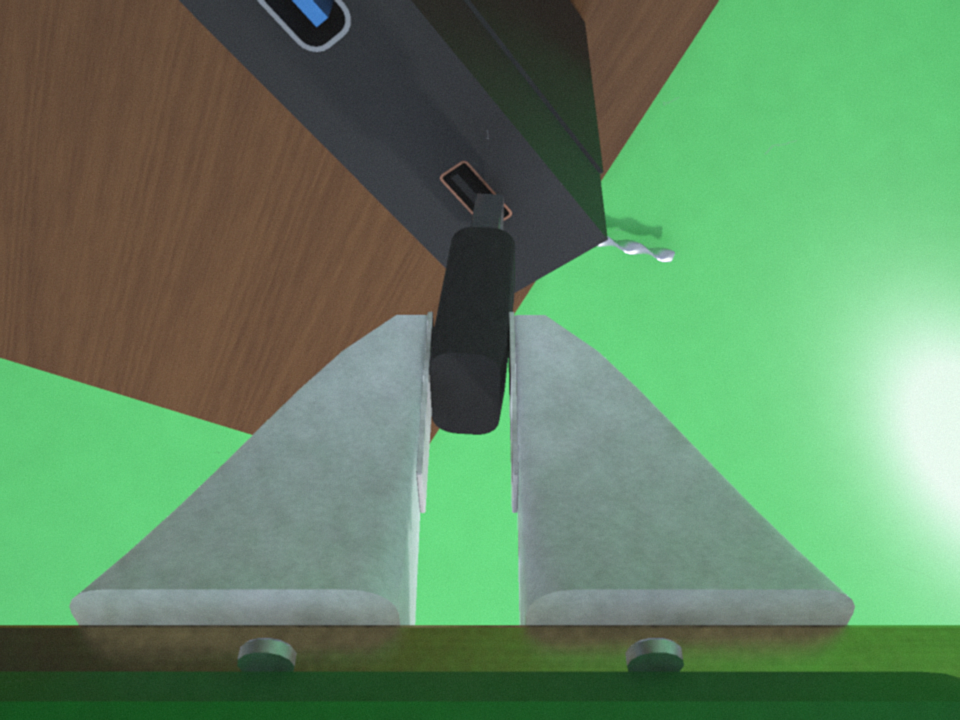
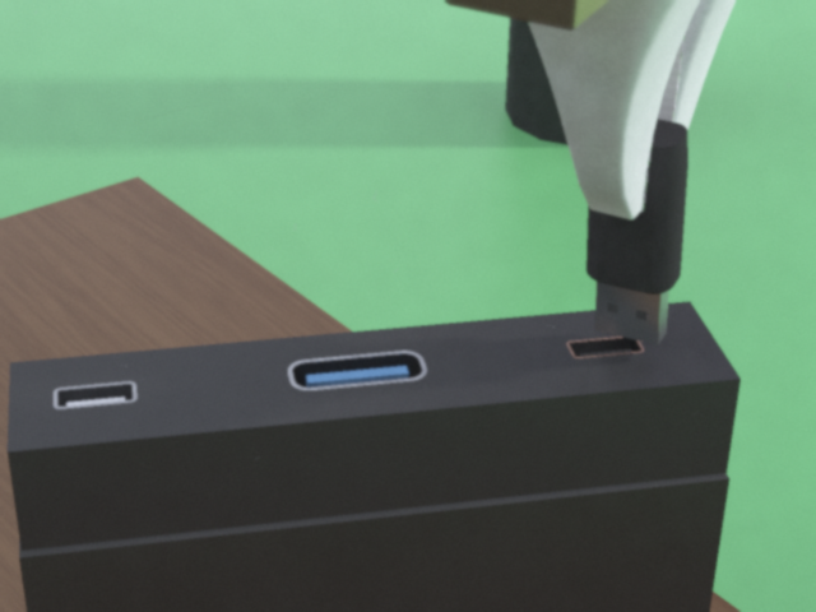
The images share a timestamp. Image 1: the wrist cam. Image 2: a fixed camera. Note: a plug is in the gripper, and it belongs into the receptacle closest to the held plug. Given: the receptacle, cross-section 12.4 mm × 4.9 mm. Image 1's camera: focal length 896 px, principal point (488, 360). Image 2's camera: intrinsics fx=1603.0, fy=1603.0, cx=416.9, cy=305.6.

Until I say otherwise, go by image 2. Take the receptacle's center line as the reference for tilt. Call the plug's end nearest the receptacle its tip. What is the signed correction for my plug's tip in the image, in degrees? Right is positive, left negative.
-3°
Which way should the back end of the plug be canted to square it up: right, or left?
It should be canted right.
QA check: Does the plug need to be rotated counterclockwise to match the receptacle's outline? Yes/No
Yes
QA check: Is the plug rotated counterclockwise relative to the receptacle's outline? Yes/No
No
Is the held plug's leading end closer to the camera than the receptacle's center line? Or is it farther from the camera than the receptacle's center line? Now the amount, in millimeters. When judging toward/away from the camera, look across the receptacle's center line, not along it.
farther, 1 mm
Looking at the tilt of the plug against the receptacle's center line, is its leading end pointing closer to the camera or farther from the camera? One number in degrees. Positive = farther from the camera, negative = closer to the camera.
3
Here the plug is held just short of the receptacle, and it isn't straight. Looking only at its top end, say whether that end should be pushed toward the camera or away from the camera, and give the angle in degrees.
Away from the camera, 3°
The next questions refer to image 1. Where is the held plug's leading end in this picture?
(489, 224)
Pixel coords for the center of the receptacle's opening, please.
(476, 195)
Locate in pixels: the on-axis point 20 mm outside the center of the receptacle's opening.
(471, 271)
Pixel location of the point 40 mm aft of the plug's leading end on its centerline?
(465, 393)
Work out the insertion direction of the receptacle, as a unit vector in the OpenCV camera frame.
[0.03, -0.69, 0.72]
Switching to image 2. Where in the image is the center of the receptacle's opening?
(605, 347)
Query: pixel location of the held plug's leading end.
(630, 331)
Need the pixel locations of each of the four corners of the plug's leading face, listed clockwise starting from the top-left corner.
(603, 317), (666, 333), (658, 346), (593, 330)
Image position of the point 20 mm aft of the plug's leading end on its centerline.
(635, 235)
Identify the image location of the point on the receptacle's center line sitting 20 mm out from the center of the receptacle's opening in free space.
(614, 249)
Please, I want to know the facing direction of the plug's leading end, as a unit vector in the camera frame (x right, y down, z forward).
[0.03, 0.83, 0.55]
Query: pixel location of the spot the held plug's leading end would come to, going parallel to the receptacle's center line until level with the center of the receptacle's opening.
(628, 346)
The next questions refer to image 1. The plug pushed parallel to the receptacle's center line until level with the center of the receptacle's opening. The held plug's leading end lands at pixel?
(490, 214)
